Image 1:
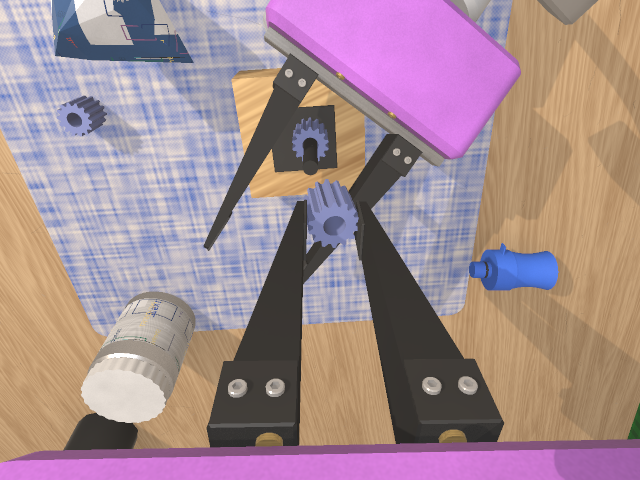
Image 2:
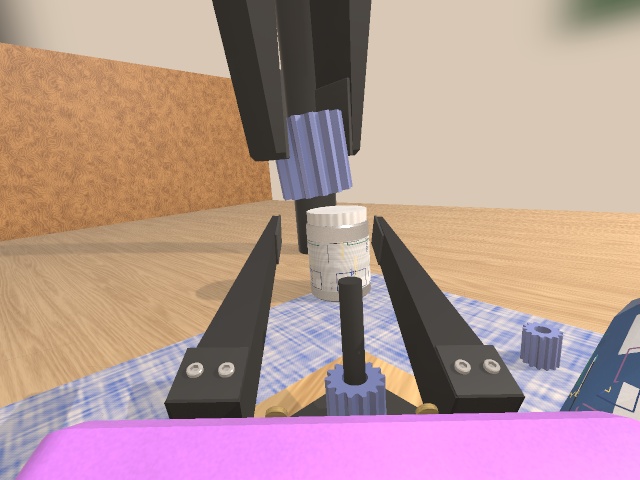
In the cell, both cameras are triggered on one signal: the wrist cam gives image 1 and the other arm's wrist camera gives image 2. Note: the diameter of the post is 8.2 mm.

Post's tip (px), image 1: (310, 168)
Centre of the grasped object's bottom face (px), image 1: (326, 200)
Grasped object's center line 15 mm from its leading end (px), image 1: (331, 216)
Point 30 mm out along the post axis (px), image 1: (310, 191)
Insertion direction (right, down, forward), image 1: [-0.04, -0.51, 0.86]
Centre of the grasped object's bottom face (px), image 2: (317, 192)
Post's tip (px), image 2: (349, 280)
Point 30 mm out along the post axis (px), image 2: (345, 193)
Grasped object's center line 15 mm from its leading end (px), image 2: (309, 144)
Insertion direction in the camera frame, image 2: [0.07, 0.97, 0.23]
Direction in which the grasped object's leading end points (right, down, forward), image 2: [0.18, 0.95, 0.27]
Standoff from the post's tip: 31 mm
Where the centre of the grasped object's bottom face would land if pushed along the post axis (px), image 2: (324, 282)
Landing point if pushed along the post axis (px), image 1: (324, 176)
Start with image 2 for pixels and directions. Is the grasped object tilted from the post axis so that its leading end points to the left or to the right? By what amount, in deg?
6 degrees right
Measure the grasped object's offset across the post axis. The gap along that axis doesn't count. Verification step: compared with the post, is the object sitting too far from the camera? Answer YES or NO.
NO
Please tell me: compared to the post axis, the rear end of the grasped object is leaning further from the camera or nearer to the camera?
Nearer
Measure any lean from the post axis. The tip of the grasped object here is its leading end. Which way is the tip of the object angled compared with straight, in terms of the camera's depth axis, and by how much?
Away from the camera, 2°
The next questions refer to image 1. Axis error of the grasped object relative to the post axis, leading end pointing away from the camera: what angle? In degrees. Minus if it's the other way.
-2
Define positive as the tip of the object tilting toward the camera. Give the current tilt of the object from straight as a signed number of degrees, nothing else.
2
